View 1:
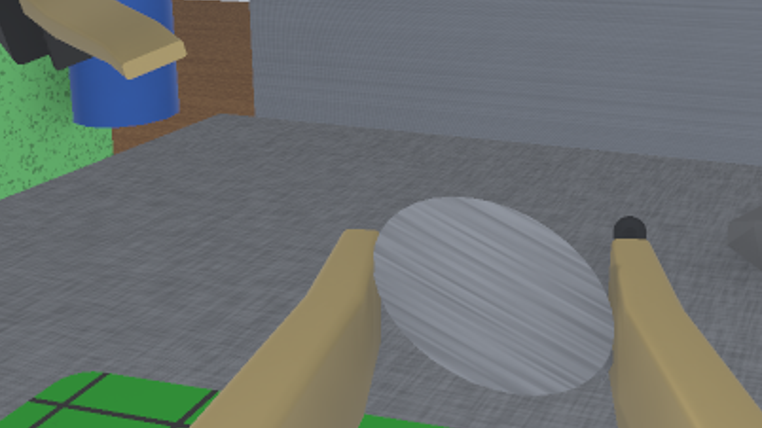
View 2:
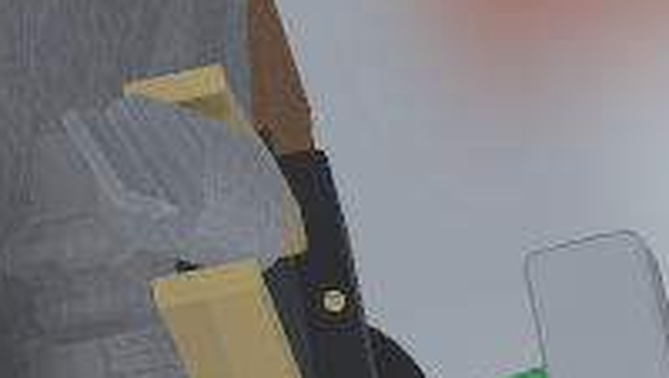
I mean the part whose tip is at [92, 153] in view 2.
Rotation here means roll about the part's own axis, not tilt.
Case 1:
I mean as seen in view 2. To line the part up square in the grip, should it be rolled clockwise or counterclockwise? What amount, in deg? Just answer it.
clockwise, 26 deg
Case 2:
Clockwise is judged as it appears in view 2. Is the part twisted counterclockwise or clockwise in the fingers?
counterclockwise
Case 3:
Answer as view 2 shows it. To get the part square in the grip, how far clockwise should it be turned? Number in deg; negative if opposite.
26
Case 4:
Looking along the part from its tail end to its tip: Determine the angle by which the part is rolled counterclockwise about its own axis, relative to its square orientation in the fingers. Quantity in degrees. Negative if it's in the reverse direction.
-26
